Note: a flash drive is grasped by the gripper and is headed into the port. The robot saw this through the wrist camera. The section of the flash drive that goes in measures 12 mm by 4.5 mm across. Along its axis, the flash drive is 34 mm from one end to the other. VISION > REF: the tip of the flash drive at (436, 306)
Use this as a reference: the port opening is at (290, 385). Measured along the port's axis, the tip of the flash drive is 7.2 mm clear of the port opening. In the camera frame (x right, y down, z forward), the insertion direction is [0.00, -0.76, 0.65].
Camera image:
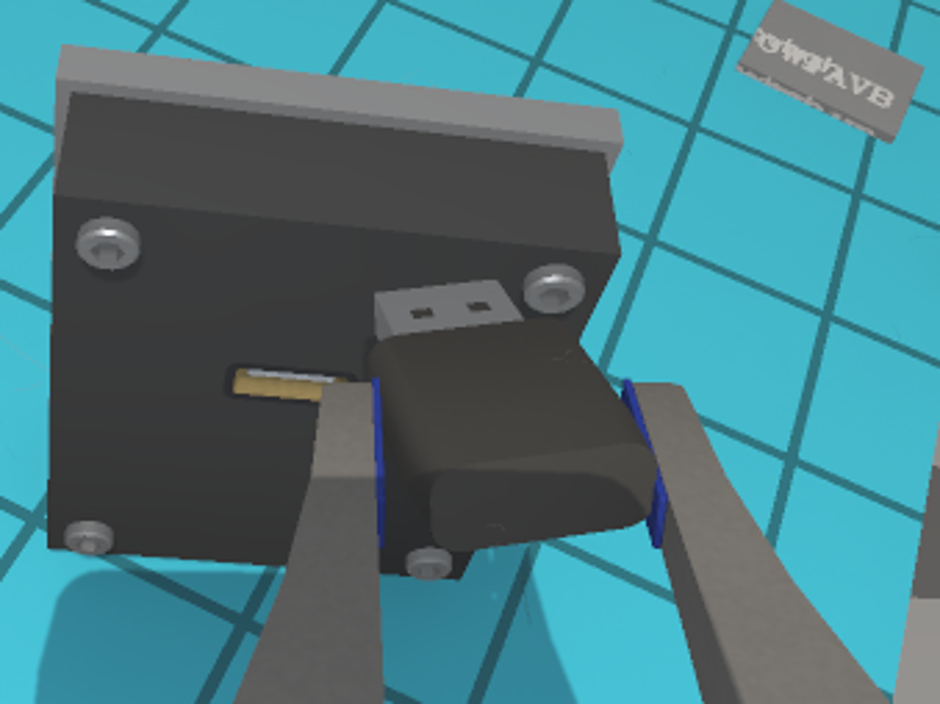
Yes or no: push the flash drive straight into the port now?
No. Tilt the flash drive's tail end 11° to the left and 28° further from the camera, pivoting on its tip. Turn it 9° clockwise, as seen from its tail end. Move the flash drive 15.0 mm to the left and 23.9 mm further from the camera. Then guide it straight in.
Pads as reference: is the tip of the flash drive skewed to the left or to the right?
left
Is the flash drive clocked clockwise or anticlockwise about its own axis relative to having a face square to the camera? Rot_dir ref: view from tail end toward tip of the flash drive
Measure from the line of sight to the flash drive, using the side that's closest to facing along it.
clockwise
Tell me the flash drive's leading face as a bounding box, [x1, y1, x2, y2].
[373, 277, 497, 334]
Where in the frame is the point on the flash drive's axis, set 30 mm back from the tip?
(529, 471)
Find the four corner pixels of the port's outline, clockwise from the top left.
(237, 368), (349, 378), (341, 402), (232, 392)
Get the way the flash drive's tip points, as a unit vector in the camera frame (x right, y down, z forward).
[-0.17, -0.36, 0.92]
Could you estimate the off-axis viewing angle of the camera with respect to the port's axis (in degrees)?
56°
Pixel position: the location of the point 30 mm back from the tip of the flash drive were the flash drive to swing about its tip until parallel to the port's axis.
(452, 600)
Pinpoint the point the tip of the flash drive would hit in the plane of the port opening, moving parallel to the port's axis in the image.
(432, 247)
